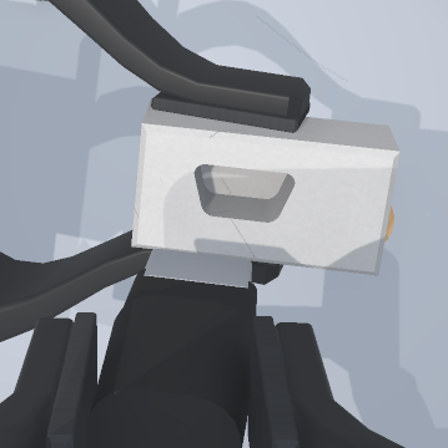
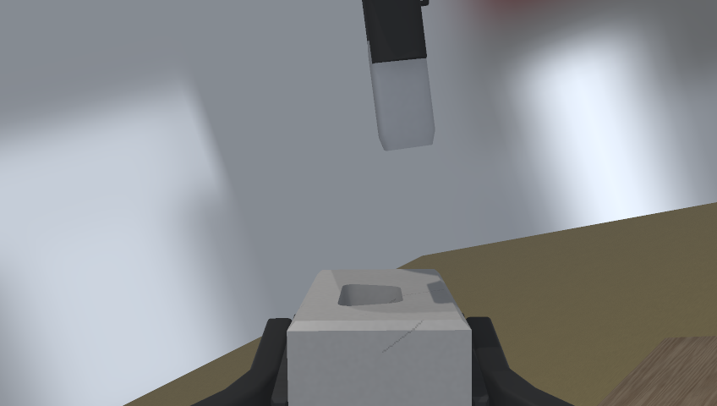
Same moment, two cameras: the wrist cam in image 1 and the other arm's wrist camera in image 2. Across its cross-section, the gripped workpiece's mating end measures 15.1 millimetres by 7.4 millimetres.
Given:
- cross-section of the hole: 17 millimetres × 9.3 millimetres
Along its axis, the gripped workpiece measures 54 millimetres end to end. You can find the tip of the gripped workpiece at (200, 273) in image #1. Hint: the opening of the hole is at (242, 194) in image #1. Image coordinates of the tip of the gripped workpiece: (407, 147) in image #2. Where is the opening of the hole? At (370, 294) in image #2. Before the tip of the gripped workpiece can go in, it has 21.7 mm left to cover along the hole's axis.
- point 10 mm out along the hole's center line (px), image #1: (241, 216)
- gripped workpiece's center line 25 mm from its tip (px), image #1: (186, 335)
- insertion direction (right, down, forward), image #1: [0.10, -0.31, 0.95]
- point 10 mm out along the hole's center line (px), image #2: (370, 227)
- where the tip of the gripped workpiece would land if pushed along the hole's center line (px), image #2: (408, 301)
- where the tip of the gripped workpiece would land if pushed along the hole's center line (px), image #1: (206, 219)

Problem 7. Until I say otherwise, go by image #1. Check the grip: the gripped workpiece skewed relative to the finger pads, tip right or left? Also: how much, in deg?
5° right

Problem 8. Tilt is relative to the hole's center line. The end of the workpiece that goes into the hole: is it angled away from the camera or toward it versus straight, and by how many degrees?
Away from the camera, 7°

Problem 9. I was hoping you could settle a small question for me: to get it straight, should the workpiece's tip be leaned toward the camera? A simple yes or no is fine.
Yes

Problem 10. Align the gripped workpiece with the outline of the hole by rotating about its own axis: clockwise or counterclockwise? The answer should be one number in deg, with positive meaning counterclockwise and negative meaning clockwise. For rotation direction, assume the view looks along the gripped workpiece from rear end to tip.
-1

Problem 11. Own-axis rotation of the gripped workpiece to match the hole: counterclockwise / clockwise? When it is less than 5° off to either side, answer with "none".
none

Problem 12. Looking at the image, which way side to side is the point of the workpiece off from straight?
Right

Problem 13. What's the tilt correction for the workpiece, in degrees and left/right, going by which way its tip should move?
2° left

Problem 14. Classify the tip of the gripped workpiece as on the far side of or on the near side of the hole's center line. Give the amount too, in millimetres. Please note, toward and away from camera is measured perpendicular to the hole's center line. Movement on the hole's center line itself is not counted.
5.2 mm to the far side

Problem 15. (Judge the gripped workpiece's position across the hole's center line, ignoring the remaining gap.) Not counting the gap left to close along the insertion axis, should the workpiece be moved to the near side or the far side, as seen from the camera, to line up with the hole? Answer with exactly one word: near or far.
near

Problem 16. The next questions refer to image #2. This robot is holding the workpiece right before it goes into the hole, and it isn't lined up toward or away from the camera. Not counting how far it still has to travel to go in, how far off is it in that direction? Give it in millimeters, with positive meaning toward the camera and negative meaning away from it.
+5.5 mm

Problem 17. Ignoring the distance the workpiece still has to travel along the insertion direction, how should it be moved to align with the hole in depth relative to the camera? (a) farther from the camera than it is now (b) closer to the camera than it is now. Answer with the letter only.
a
